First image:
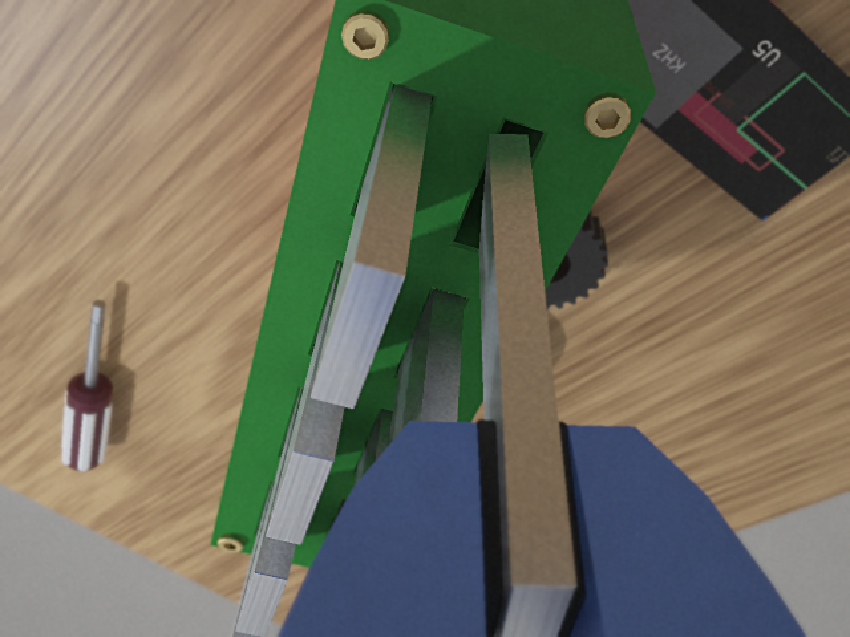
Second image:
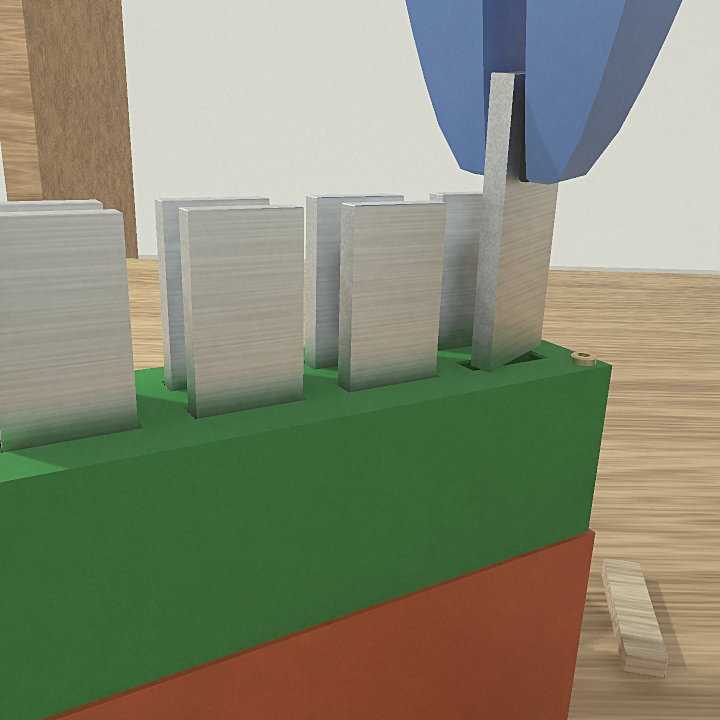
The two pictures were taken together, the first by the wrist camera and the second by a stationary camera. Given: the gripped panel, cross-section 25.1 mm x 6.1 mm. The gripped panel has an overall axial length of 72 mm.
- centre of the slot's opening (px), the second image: [502, 360]
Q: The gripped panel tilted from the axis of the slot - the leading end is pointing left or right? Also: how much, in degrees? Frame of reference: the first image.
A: left, 3 degrees
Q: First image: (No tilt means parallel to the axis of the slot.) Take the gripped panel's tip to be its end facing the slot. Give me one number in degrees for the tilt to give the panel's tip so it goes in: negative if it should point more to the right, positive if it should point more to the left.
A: -3°
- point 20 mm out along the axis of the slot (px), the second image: [509, 288]
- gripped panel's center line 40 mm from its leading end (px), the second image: [520, 210]
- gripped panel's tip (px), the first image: [501, 196]
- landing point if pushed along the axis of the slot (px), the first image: [501, 191]
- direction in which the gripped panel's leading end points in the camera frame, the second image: [0.00, 0.91, 0.41]
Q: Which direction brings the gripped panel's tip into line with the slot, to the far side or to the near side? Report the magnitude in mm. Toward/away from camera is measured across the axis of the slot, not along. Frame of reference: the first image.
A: far side, 0.1 mm
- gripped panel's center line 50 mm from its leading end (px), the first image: [518, 453]
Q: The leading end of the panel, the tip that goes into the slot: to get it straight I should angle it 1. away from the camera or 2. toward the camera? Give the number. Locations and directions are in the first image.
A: 1
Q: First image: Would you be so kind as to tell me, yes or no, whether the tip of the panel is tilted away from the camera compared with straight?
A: No
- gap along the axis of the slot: 1.5 mm
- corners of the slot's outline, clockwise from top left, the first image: [505, 121], [543, 134], [487, 253], [453, 243]
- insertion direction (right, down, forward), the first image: [0.08, -0.68, 0.73]
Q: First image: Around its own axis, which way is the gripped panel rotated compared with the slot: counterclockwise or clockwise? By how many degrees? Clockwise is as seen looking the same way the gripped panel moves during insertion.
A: counterclockwise, 17 degrees
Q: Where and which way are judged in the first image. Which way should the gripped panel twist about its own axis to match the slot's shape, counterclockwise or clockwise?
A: clockwise
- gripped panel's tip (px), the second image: [506, 355]
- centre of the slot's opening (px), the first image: [495, 192]
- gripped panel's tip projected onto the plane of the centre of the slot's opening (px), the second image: [506, 360]
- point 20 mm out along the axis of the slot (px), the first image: [494, 266]
